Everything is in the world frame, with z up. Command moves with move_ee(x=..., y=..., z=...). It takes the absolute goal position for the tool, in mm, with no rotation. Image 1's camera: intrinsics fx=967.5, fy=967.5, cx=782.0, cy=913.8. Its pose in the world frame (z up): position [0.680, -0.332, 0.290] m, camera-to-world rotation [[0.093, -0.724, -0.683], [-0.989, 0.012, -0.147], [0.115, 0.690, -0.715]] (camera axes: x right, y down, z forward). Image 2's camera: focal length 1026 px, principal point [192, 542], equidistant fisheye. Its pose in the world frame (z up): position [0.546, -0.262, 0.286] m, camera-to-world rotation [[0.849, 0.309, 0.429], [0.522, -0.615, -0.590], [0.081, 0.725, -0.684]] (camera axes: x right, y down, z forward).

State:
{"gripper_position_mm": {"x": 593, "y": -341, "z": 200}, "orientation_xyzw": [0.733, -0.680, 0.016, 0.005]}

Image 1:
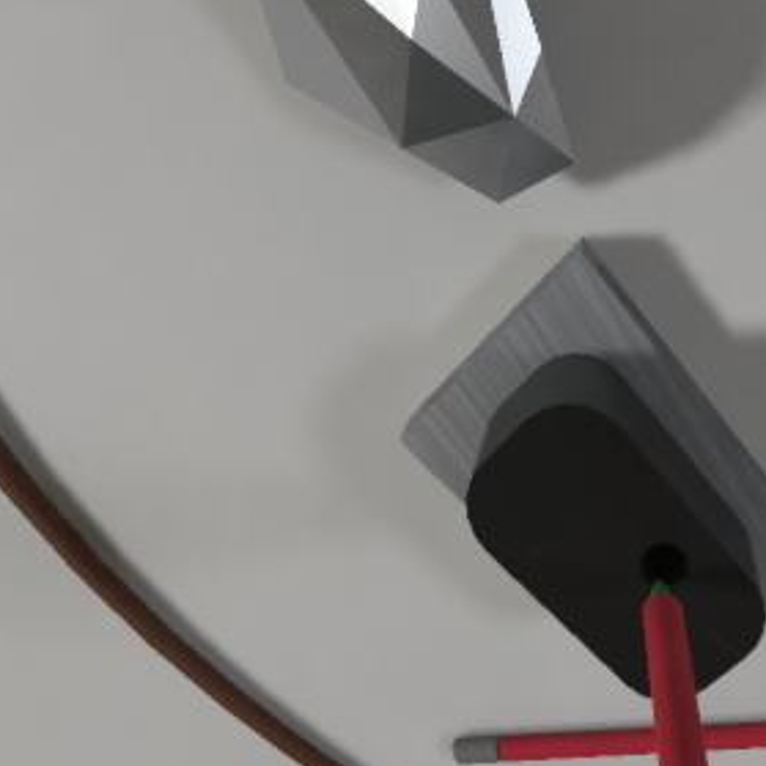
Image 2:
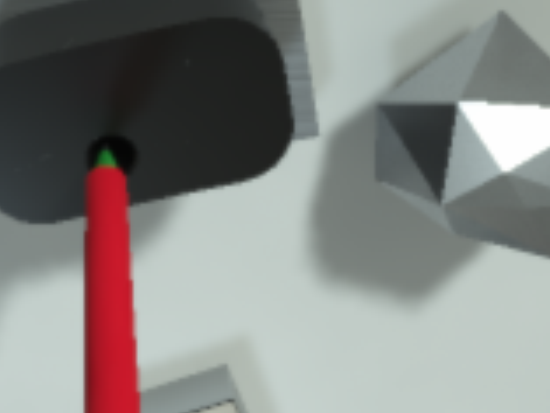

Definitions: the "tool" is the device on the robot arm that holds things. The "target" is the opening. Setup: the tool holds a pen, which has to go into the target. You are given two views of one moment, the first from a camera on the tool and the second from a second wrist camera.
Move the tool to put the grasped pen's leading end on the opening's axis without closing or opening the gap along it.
move_ee(x=595, y=-342, z=200)
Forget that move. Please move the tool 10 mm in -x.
move_ee(x=583, y=-341, z=200)
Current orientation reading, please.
[0.733, -0.680, 0.016, 0.005]
